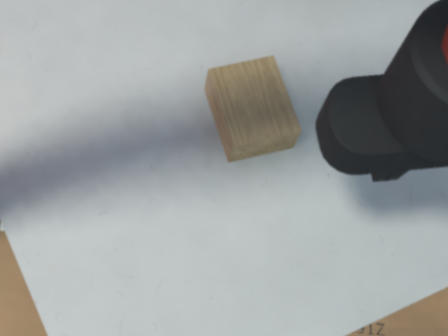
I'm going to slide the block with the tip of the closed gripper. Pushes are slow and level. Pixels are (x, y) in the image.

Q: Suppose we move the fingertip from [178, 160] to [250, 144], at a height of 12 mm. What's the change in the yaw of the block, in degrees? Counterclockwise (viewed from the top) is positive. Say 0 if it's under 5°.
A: 29
